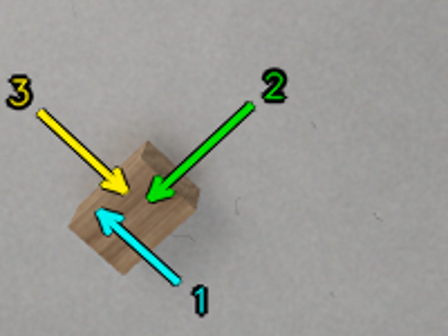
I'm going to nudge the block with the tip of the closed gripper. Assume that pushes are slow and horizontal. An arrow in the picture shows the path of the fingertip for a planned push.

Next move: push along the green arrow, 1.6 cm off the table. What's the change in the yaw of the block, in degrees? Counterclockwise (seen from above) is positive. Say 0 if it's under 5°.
0
